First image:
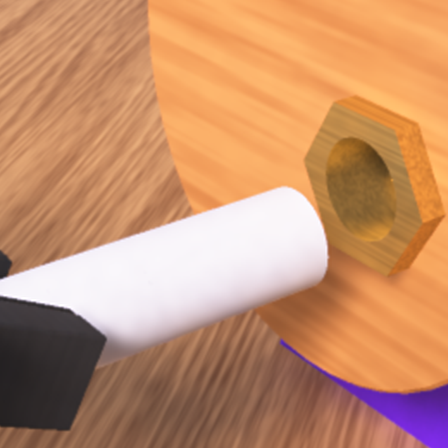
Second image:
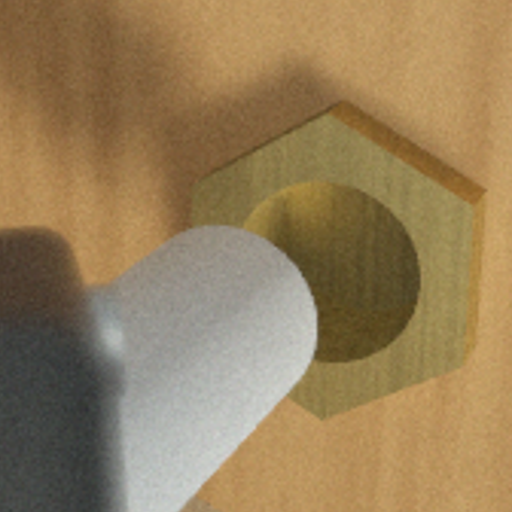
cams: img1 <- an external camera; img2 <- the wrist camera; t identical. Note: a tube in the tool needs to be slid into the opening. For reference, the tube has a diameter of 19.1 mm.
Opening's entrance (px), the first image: (360, 189)
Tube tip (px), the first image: (295, 237)
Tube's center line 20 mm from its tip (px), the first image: (204, 269)
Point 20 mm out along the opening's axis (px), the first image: (275, 218)
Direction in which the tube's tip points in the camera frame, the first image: [0.81, -0.31, 0.49]
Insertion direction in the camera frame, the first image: [0.80, -0.30, 0.52]
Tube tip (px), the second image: (224, 318)
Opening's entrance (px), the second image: (324, 274)
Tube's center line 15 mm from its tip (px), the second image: (161, 373)
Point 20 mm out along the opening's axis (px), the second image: (259, 345)
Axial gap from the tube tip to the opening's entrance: 1.50 cm
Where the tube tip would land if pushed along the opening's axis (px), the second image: (274, 267)
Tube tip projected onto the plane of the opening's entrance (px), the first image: (358, 215)

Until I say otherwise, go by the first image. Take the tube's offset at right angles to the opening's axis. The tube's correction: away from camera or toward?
Toward the camera.

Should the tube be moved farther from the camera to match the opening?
No

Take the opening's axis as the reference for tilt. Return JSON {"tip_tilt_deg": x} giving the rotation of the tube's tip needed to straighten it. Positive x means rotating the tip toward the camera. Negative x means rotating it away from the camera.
{"tip_tilt_deg": -2}

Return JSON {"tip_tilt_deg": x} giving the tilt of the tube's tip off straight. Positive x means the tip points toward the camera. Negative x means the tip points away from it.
{"tip_tilt_deg": 2}

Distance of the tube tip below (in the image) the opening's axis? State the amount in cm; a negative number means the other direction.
+0.45

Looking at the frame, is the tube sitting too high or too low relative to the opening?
Too low

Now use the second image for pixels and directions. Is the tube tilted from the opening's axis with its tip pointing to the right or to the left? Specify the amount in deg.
1° right
